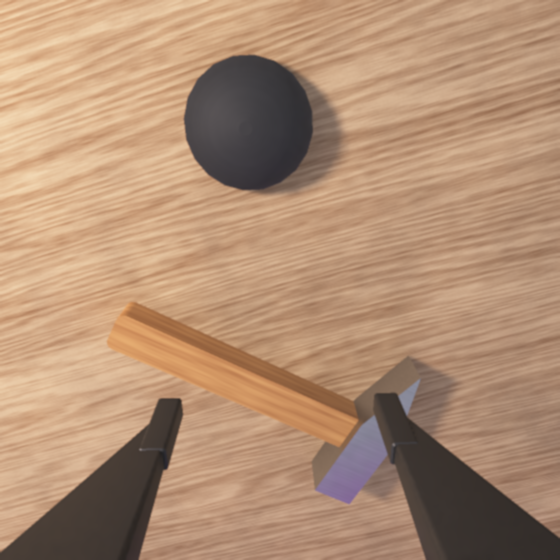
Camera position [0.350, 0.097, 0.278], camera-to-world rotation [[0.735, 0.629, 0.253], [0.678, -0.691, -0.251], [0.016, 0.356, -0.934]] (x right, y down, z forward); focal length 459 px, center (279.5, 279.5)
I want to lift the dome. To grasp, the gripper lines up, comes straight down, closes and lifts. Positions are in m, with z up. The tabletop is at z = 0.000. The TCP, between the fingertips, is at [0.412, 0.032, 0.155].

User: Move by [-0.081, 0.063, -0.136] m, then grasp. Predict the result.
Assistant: It slips out of the fingers as they lift.

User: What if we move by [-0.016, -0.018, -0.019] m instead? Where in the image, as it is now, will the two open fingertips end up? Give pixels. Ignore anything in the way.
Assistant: [125, 381] and [295, 377]

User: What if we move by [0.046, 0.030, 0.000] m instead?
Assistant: [350, 426] and [535, 422]

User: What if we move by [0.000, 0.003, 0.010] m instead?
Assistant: [183, 421] and [387, 416]

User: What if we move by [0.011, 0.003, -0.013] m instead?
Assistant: [219, 396] and [393, 392]
